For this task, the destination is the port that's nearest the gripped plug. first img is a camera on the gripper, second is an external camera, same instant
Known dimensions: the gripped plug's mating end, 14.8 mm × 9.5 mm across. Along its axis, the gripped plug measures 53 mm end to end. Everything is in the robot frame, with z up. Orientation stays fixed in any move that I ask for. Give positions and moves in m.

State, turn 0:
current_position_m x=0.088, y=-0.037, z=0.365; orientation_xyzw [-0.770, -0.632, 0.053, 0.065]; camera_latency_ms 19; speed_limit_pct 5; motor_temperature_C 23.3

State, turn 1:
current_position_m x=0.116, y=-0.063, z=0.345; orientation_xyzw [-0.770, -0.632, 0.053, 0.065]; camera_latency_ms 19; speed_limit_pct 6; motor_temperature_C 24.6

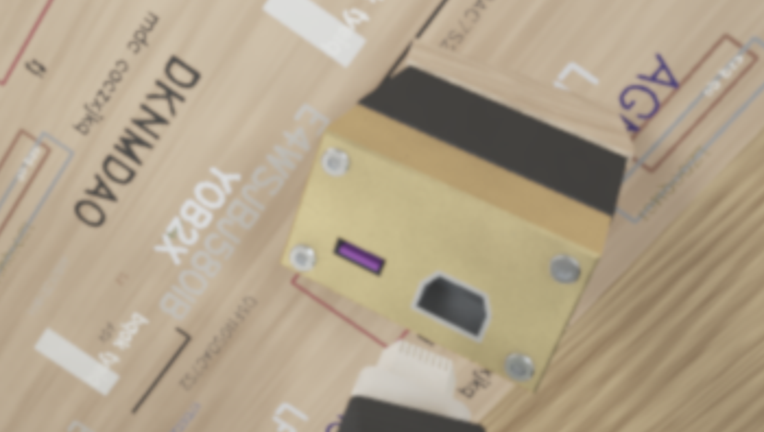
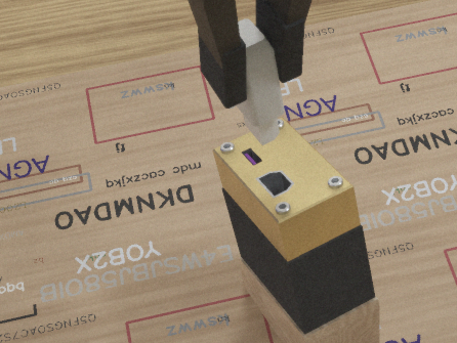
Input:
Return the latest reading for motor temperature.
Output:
24.6 C
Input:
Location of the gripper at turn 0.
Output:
x=0.088, y=-0.037, z=0.365
